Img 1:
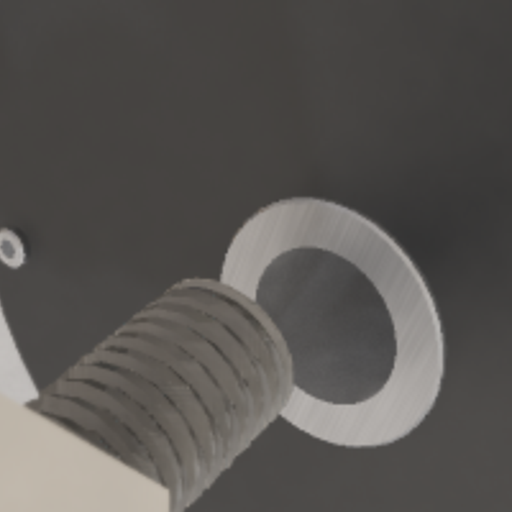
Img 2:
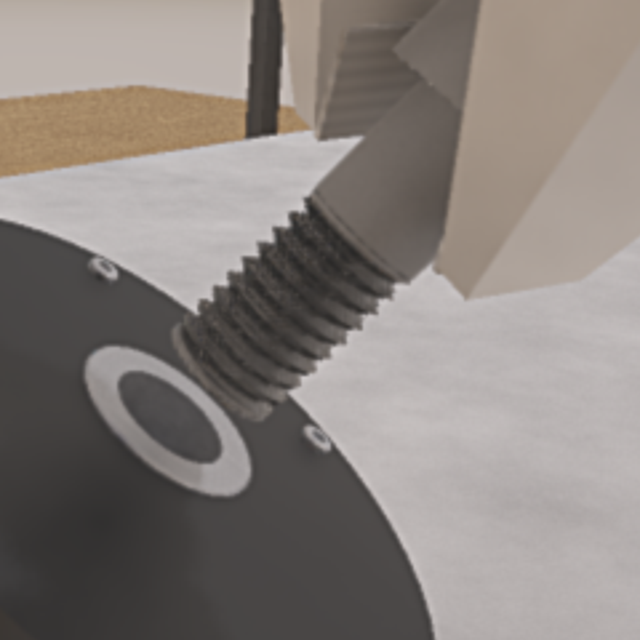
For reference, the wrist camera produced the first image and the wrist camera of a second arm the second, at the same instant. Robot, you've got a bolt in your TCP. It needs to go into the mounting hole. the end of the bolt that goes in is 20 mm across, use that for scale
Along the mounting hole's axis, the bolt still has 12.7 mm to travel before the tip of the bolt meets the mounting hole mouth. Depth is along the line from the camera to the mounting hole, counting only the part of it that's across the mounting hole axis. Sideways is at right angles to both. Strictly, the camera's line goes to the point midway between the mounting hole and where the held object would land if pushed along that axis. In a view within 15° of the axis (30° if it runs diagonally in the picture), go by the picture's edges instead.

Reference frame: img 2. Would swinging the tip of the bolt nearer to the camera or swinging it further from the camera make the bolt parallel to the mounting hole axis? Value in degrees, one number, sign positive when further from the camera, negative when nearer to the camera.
+7

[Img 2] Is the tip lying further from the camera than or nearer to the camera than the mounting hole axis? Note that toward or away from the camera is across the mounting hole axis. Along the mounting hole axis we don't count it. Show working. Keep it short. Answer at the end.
Img 2: tip at (216, 374), mounting hole at (170, 415)
Img 1: tip at (226, 348), mounting hole at (323, 327)
Let g be the gap along the axis, d the offset away from img 2's camera, and s the offset to the right in img 2
s ≈ 1.4 mm
In img 2 it looks 9.3 mm out along the axis: 0.9 g + 0.44 d = 9.3
In img 1 it looks -4.0 mm across the axis (down is positive): 0.93 d + 0.37 s = -4.0
Solving: g = 12.7 mm, d = -4.9 mm
=> Nearer
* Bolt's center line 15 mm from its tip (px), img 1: (149, 417)
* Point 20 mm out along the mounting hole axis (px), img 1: (220, 392)
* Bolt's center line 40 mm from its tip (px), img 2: (410, 187)
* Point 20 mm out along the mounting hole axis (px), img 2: (245, 326)
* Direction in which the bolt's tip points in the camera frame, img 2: [-0.64, 0.70, 0.31]
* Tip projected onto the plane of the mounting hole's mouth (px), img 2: (168, 431)
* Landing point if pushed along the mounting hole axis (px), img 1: (289, 309)
